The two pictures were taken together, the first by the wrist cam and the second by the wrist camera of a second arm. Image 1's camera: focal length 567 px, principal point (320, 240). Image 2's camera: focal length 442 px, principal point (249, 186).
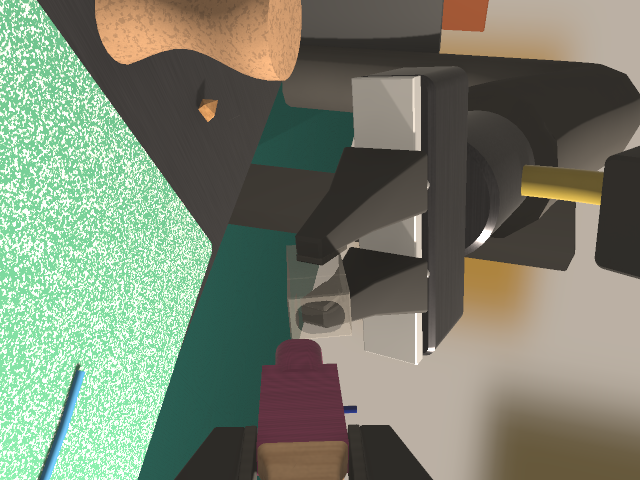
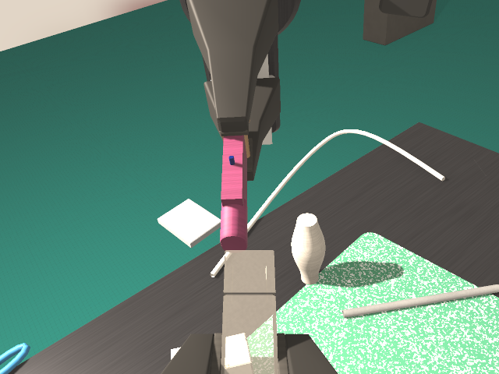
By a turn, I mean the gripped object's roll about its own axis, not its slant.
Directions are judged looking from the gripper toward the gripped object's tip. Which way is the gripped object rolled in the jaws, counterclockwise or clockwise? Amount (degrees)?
0°
